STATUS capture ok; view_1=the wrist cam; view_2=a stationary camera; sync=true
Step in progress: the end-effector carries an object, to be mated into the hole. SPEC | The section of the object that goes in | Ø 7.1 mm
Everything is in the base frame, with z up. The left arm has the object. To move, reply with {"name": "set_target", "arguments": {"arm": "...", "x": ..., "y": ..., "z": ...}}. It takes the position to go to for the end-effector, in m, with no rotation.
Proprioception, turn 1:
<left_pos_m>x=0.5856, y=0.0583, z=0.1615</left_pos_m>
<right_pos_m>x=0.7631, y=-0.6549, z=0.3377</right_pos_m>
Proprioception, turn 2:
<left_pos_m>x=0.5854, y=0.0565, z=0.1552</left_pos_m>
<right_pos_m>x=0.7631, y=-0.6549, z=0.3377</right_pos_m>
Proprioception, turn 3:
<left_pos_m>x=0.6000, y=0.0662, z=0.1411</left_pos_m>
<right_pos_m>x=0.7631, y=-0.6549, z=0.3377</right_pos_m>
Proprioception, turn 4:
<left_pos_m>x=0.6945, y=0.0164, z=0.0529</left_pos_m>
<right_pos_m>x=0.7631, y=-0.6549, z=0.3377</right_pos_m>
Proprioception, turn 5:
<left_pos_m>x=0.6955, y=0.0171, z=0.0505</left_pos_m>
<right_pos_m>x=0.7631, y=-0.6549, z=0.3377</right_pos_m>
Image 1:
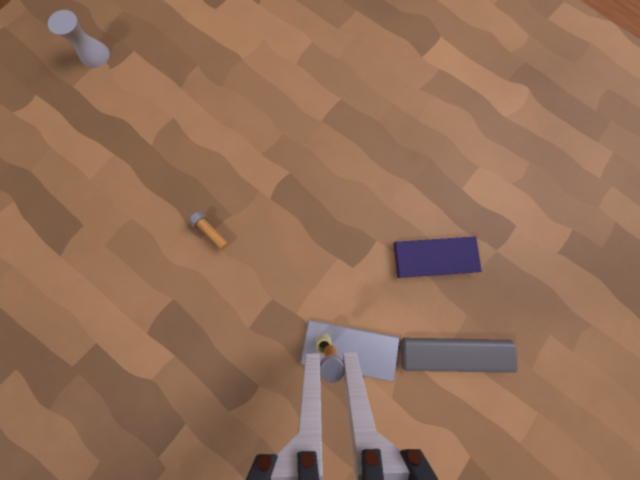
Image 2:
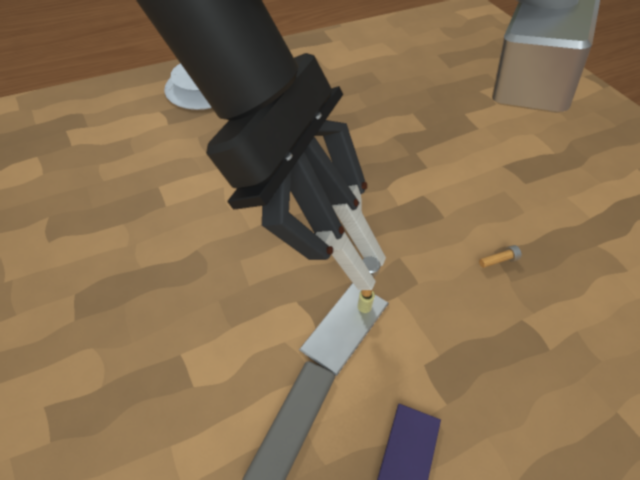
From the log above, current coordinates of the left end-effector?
x=0.6955, y=0.0171, z=0.0505
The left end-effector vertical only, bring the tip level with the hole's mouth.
{"name": "set_target", "arguments": {"arm": "left", "x": 0.6955, "y": 0.0171, "z": 0.0422}}
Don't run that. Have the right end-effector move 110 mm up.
{"name": "set_target", "arguments": {"arm": "right", "x": 0.7631, "y": -0.6549, "z": 0.4477}}
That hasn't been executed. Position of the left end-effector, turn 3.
x=0.6000, y=0.0662, z=0.1411
